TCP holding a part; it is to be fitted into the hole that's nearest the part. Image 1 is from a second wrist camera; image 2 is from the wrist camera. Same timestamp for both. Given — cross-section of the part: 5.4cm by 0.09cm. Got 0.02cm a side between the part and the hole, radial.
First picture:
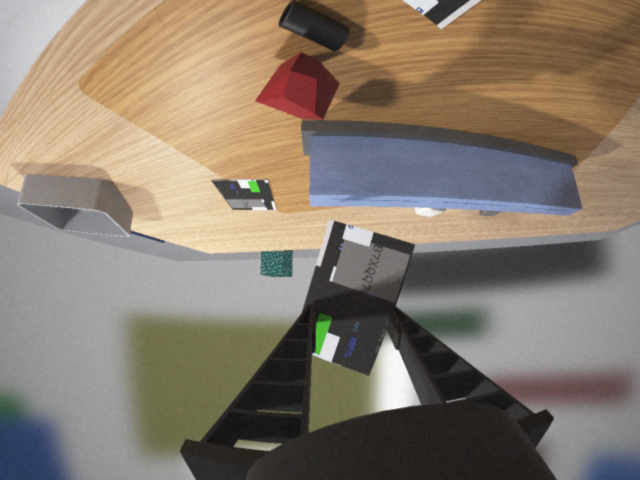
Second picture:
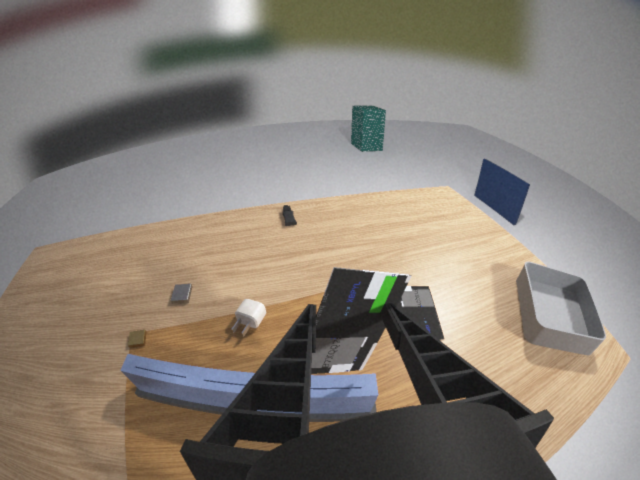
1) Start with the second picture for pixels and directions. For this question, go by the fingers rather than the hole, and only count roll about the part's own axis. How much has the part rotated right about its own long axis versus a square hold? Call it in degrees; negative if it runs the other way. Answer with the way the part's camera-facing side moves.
18
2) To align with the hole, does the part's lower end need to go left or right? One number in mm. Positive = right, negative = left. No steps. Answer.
-2
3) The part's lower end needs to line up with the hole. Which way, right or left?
left
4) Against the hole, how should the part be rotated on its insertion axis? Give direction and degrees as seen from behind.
Clockwise 16°
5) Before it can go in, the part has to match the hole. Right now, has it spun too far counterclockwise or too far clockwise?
counterclockwise
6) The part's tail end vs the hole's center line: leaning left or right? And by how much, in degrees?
16° right
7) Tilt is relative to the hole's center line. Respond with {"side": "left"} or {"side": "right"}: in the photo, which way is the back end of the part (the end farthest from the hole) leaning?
{"side": "right"}
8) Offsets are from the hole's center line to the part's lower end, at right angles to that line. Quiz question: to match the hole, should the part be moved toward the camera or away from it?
Toward it
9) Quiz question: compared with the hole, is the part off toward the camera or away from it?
Away from it
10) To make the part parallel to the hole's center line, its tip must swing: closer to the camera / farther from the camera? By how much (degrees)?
15° farther
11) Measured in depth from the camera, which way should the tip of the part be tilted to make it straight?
Away from the camera
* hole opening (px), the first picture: (376, 200)
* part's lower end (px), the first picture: (371, 231)
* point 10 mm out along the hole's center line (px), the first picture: (377, 216)
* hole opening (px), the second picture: (326, 388)
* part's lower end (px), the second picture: (330, 372)
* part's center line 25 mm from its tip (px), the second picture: (341, 349)
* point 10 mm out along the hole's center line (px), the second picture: (326, 383)
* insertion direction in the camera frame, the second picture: [0.00, 0.82, 0.58]
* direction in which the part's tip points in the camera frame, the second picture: [-0.29, 0.89, 0.34]
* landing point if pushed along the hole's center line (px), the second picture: (329, 382)
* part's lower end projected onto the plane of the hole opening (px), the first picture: (370, 203)
